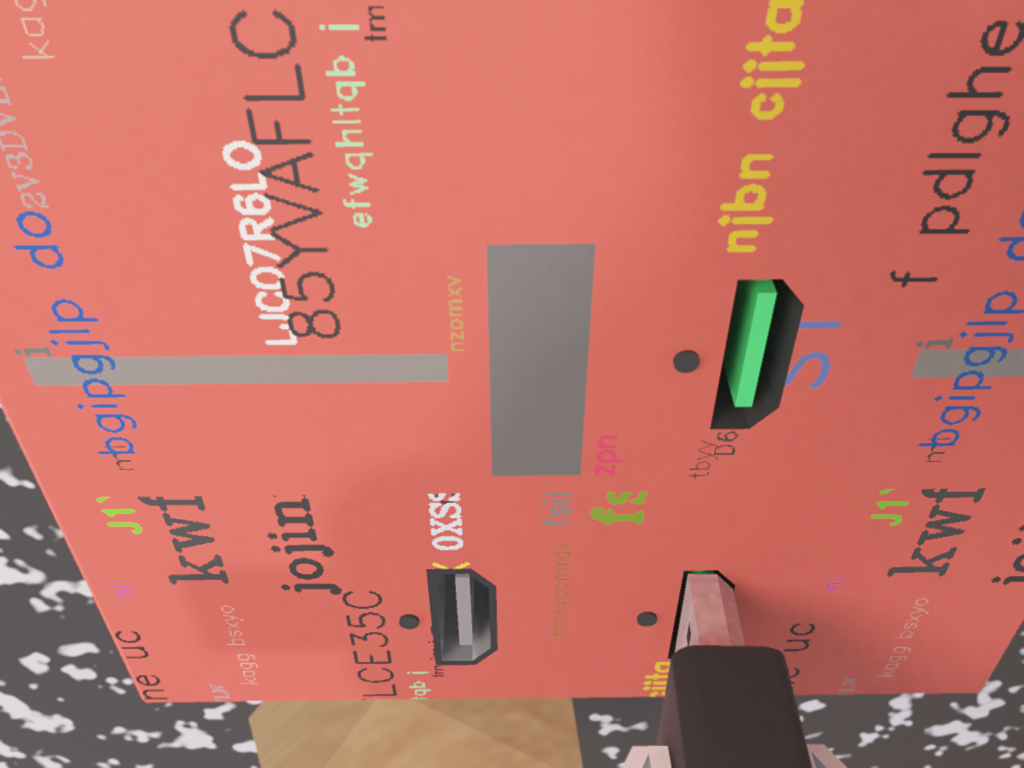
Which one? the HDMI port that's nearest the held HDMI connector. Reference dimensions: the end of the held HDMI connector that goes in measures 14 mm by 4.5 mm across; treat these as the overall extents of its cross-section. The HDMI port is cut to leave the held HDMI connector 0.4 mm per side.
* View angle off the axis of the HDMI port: 55.6°
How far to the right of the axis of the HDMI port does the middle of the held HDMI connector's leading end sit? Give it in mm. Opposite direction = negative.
0
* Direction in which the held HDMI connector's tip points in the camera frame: [0.02, -0.62, 0.79]
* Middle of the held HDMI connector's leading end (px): [702, 619]
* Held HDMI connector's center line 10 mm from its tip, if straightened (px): [720, 712]
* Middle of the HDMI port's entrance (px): [701, 616]
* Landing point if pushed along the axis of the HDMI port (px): [701, 615]
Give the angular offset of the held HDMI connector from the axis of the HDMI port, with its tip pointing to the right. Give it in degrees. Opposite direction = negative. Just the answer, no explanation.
+1.0
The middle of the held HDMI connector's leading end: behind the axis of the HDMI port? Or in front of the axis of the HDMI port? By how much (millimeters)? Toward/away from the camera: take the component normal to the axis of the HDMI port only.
0 mm
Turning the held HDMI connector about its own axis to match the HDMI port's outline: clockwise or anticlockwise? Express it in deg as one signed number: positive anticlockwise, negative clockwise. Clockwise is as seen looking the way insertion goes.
0.0
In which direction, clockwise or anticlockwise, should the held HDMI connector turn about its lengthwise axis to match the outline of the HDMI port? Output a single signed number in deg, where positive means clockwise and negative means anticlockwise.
0.0
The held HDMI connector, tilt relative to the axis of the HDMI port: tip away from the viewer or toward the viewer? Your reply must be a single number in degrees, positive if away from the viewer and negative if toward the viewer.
+3.1
